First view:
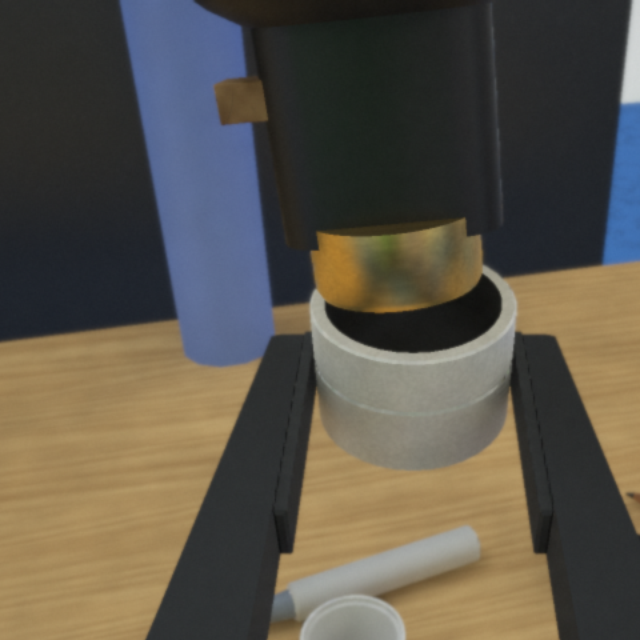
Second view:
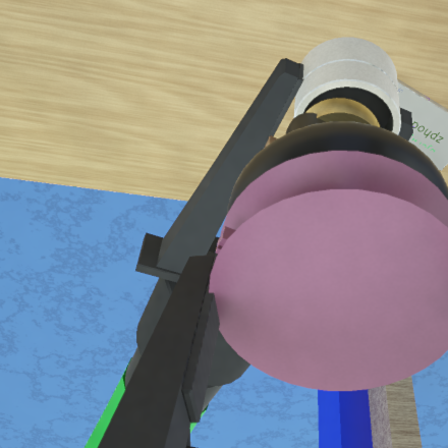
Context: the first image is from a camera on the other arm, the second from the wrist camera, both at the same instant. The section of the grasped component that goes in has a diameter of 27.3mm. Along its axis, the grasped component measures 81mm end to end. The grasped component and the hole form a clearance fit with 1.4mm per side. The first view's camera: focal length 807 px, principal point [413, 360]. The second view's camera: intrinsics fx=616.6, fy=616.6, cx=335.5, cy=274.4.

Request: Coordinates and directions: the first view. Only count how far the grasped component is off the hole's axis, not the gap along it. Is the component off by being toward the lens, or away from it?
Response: Toward the lens, 1.9 mm.
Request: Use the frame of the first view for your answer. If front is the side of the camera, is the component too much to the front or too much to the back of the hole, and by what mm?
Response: Too much to the front, 1.9 mm.
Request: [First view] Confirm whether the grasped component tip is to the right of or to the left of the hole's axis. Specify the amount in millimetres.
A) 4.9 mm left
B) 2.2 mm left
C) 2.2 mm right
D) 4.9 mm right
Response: B
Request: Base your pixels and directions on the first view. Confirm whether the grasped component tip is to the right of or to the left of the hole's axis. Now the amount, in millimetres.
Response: 2.2 mm left
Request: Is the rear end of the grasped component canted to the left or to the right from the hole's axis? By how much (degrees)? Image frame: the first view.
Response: 5° left
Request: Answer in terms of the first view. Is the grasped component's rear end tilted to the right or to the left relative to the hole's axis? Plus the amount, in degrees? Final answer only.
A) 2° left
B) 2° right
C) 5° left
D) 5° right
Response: C
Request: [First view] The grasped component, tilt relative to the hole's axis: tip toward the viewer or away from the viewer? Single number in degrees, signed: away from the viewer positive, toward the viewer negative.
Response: -13
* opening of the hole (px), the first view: [413, 299]
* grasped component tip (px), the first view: [400, 283]
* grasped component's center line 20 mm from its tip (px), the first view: [386, 160]
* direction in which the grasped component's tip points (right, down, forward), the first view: [0.10, 0.91, 0.41]
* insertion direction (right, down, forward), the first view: [0.00, 0.79, 0.61]
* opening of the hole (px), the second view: [347, 125]
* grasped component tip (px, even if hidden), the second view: [338, 136]
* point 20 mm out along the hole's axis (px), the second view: [347, 168]
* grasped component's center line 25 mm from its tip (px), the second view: [339, 175]
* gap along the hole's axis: 4.5 mm
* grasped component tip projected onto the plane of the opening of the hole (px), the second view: [338, 127]
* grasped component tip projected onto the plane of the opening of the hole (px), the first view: [400, 306]
